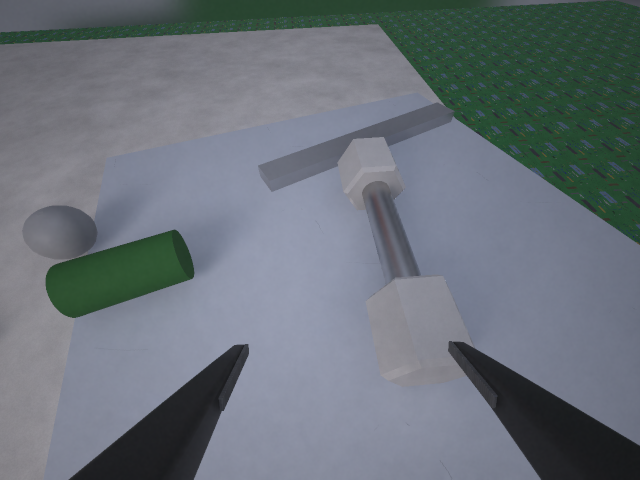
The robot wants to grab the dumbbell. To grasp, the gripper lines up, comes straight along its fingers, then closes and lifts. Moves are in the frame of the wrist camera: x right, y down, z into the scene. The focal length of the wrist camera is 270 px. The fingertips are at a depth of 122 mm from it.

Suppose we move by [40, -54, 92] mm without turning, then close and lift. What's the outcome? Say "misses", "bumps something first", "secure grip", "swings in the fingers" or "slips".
secure grip

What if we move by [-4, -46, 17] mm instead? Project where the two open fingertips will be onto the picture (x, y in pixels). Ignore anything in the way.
[249, 246] and [424, 243]

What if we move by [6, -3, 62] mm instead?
[282, 307] and [414, 305]
